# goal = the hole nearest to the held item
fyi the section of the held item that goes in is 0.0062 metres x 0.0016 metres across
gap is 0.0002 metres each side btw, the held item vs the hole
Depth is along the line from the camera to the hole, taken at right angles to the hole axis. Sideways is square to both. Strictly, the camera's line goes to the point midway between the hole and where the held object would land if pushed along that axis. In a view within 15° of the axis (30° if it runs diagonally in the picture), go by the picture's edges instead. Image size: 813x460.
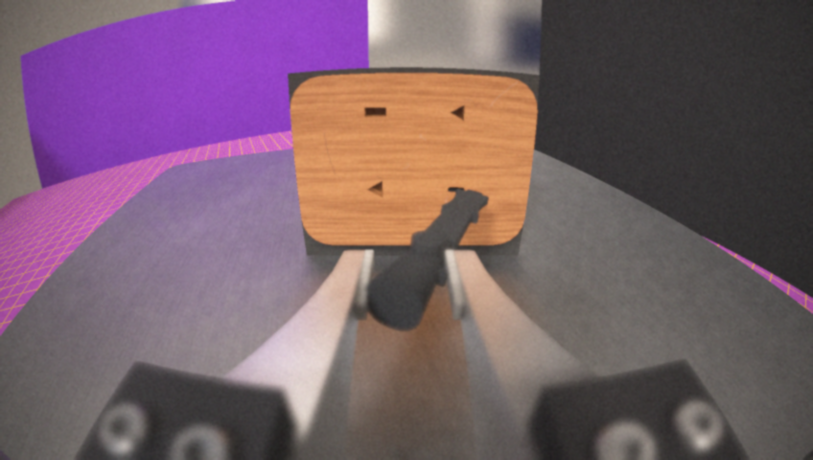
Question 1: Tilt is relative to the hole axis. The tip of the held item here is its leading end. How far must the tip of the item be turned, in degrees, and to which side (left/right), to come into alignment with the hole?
19 degrees, left

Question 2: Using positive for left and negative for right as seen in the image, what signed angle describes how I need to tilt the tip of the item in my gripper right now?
19°

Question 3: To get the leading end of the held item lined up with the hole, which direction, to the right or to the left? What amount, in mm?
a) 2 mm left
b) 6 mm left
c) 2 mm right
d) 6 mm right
b

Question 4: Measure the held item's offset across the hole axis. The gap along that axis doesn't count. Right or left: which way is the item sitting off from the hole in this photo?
right

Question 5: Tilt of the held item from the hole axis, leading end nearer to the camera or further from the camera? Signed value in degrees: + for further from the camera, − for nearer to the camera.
12

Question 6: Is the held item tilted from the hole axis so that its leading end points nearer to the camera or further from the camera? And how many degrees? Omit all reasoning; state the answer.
Further, 12°

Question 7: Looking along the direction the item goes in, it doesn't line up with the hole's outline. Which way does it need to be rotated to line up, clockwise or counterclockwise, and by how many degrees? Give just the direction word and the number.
counterclockwise 6

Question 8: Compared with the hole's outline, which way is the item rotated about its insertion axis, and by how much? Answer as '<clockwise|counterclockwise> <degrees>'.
clockwise 6
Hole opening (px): (456, 189)
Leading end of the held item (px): (474, 192)
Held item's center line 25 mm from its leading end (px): (456, 217)
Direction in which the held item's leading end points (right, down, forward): [0.38, -0.39, 0.84]
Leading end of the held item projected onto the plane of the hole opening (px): (470, 185)
